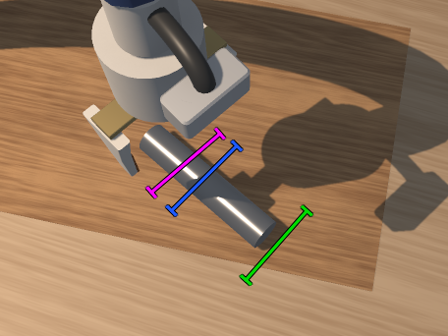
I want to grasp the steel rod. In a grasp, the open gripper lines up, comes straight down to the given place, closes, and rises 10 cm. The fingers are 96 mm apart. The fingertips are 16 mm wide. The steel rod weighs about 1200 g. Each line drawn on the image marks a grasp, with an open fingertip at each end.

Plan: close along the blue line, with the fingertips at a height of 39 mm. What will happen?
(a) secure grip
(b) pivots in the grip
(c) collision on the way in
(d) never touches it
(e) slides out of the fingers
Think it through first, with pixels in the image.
Open fingertips: (171, 210) and (236, 145)
Way in: clear.
Between the pads: nothing. They close 5 mm short of it.
Answer: d
